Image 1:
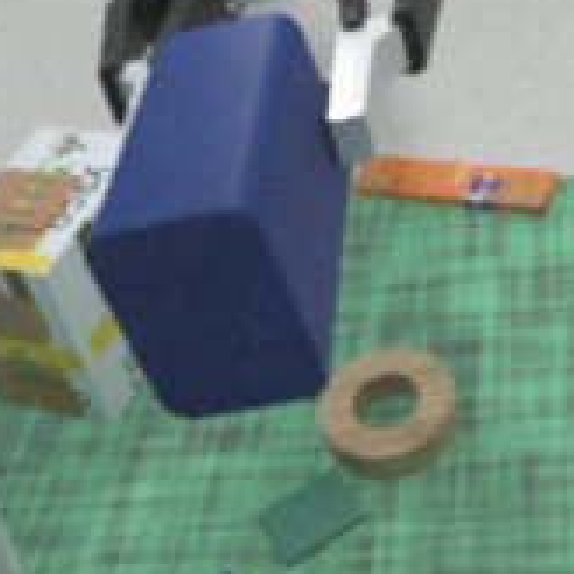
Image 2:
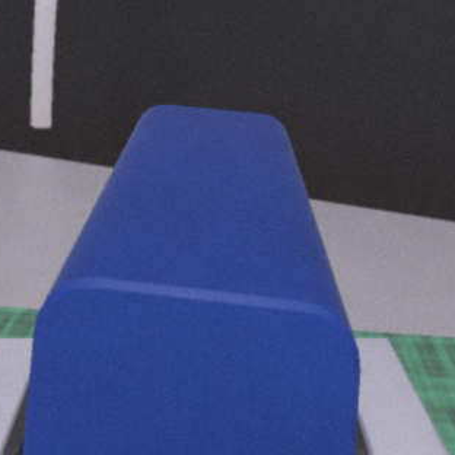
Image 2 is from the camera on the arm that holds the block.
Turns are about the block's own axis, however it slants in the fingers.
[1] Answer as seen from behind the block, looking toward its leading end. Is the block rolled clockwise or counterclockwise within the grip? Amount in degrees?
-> 5 degrees clockwise

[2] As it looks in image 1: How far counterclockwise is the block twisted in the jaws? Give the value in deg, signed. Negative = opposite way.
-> +5

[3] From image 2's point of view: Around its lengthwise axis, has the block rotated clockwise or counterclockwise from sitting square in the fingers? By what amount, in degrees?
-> 5 degrees clockwise

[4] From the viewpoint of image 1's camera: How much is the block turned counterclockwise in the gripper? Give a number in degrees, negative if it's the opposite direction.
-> +5
